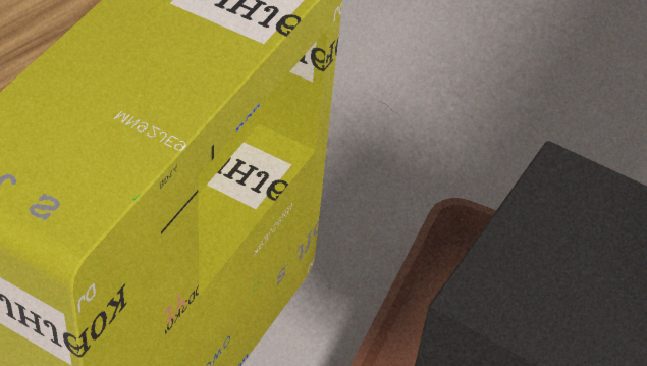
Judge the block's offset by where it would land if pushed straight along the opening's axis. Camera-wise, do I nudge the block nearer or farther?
nearer
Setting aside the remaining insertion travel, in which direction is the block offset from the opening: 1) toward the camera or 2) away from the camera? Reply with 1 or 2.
2
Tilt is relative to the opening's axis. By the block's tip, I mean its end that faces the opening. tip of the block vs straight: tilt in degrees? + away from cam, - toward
+1.5°
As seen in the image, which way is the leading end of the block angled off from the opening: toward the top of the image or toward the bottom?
top
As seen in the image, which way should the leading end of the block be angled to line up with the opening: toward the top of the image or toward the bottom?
bottom
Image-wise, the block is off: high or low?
Low
